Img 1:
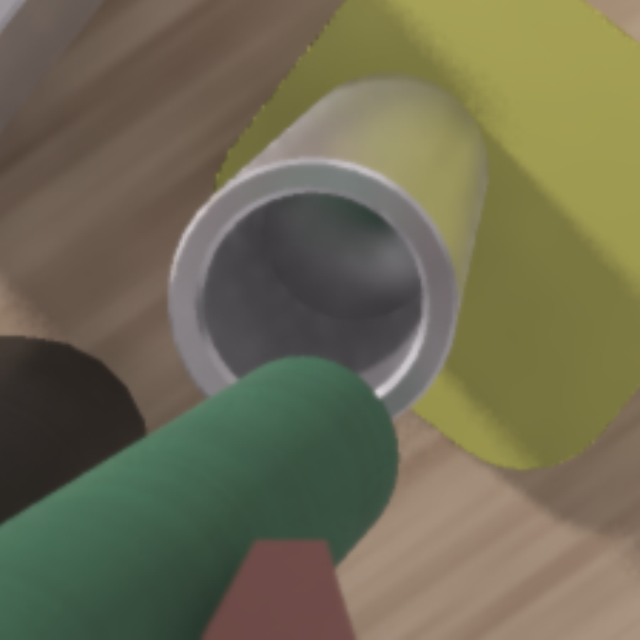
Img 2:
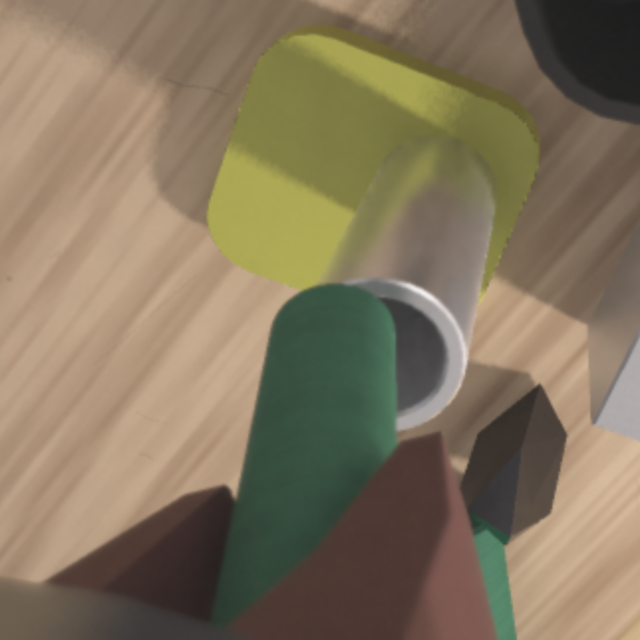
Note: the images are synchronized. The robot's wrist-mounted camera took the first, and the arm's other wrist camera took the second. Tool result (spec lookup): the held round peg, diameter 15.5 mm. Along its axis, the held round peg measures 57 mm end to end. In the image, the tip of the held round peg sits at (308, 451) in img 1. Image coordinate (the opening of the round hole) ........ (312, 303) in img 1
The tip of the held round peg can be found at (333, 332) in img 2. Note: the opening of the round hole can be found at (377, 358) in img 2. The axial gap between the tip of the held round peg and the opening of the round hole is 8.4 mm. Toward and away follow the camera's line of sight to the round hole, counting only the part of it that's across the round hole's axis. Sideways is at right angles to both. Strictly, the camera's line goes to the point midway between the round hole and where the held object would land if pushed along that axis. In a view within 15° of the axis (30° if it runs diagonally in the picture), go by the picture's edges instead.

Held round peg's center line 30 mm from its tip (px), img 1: (154, 581)
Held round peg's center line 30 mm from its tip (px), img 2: (318, 496)
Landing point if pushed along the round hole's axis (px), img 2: (348, 300)
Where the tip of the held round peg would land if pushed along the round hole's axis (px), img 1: (324, 415)
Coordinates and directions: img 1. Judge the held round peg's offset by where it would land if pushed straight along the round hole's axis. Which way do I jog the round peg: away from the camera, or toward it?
toward
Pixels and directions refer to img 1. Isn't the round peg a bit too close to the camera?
No
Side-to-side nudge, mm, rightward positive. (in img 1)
-5.2 mm
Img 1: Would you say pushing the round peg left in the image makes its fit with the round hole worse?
No
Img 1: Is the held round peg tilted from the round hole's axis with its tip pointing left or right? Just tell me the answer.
Right
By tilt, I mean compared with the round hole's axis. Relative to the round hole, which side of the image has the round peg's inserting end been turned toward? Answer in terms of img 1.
Right
